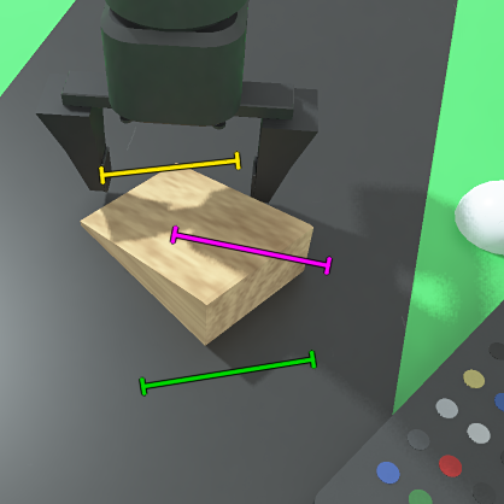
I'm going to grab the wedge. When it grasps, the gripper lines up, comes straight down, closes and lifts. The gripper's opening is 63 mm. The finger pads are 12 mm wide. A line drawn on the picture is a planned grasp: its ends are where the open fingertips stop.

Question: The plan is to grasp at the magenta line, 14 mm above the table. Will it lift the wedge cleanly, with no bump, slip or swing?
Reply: No.
